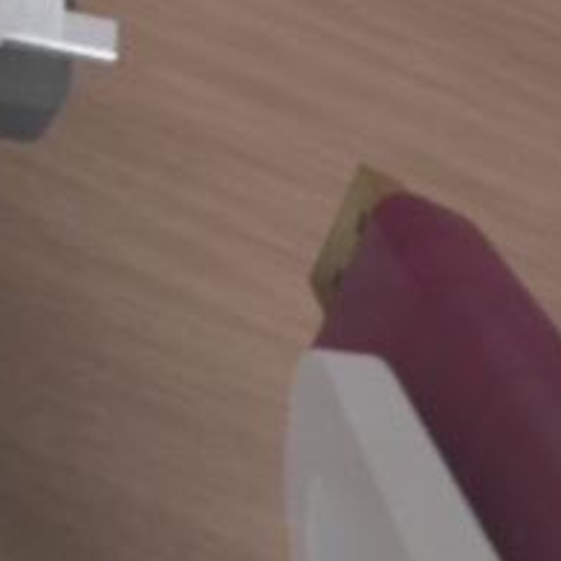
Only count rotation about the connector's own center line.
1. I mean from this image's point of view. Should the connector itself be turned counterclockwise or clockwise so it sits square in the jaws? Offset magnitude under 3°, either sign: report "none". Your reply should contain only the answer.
counterclockwise
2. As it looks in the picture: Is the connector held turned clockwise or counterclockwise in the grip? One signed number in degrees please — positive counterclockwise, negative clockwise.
-18
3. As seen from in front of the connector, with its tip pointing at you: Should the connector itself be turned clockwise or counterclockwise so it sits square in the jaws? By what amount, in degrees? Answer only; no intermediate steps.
18° clockwise
